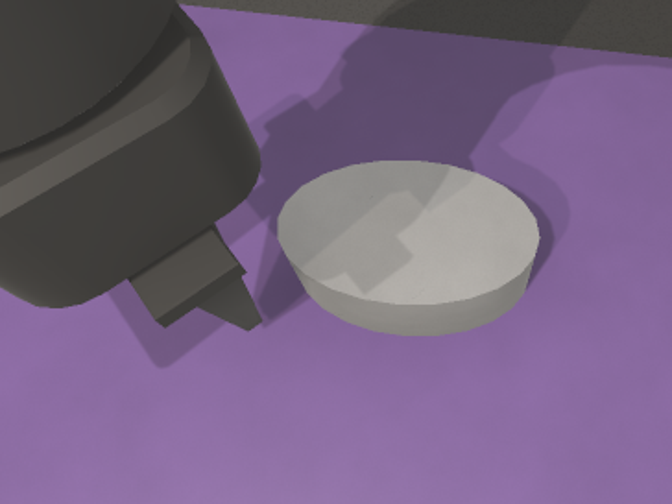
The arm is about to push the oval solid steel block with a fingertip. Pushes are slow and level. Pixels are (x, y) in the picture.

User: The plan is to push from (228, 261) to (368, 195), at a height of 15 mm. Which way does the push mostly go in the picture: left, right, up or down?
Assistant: right

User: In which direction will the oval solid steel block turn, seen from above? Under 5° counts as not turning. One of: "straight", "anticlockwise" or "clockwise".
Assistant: clockwise
